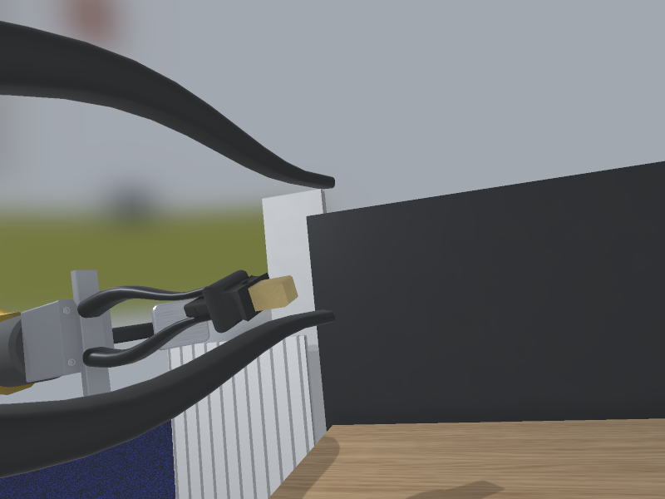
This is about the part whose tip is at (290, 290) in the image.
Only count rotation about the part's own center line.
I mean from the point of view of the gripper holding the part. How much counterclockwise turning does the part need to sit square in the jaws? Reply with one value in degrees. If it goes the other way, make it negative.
18.4
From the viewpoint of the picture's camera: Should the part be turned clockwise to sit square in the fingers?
Yes
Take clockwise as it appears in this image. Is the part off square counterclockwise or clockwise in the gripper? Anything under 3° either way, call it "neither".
Counterclockwise
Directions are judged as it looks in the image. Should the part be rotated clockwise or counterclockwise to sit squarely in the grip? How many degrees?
Clockwise, 18.4°
